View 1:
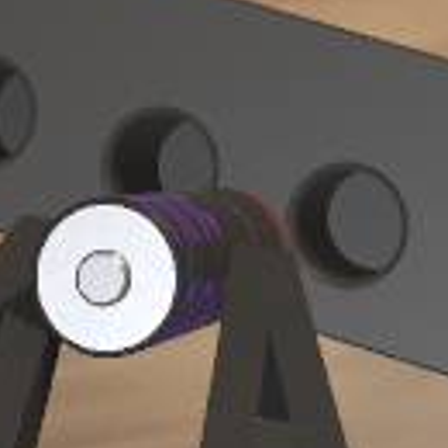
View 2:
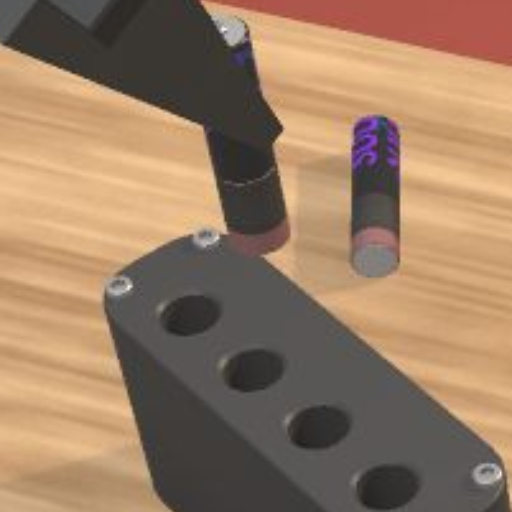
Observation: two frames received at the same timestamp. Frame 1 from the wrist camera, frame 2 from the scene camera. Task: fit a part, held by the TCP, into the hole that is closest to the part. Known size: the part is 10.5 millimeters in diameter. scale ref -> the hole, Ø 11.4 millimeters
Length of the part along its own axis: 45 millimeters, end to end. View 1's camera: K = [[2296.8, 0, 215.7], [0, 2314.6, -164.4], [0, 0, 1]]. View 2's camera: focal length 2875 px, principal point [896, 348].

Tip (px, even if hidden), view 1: [232, 249]
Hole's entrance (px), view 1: [346, 225]
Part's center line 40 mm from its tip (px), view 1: [120, 274]
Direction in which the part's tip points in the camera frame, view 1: [0.20, 0.13, 0.97]
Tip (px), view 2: [260, 236]
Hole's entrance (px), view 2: [317, 424]
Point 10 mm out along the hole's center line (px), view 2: [309, 385]
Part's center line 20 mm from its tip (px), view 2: [240, 147]
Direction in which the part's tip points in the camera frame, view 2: [0.01, 0.72, 0.70]
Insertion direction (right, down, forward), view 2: [0.01, 0.72, 0.70]
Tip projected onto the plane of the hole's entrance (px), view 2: [300, 420]
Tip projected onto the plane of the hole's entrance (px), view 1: [314, 231]
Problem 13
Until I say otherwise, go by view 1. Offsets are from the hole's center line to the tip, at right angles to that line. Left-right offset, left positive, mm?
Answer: 3.4 mm
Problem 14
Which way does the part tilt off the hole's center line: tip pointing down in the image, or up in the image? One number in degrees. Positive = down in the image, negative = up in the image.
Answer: 0
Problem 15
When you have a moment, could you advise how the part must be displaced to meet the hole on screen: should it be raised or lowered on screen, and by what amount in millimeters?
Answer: Raised, 0.6 mm
